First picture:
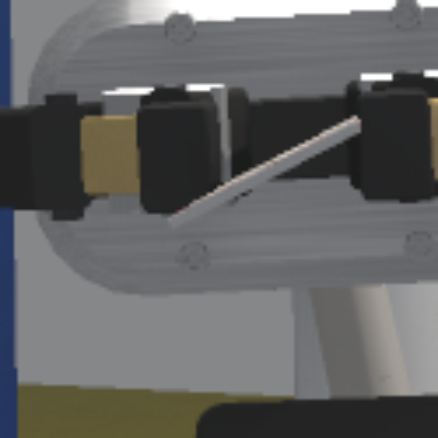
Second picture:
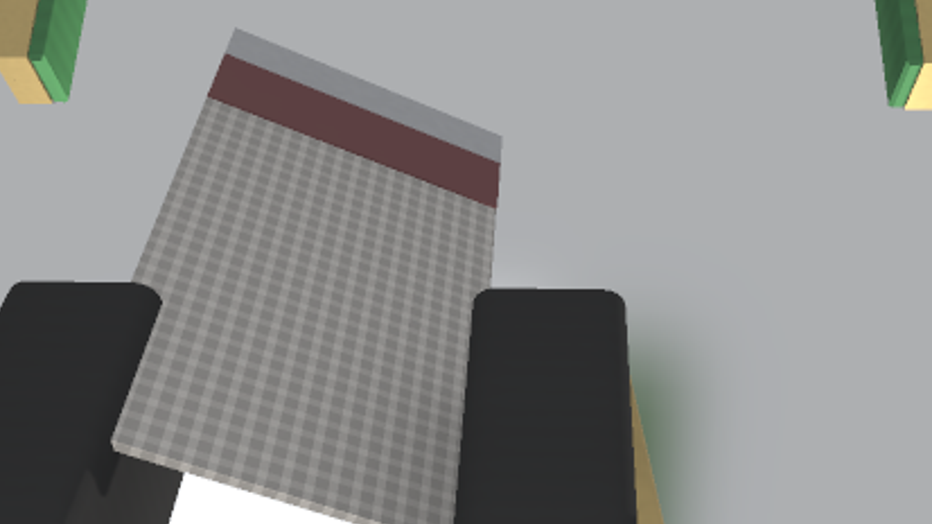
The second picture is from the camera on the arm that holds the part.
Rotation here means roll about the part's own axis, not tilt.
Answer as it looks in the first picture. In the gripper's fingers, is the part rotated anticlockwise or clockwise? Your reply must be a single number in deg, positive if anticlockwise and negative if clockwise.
24

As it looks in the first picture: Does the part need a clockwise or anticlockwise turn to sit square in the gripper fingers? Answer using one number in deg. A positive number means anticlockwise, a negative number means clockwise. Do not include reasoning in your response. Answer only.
-24

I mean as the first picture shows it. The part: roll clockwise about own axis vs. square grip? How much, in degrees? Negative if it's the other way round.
-24
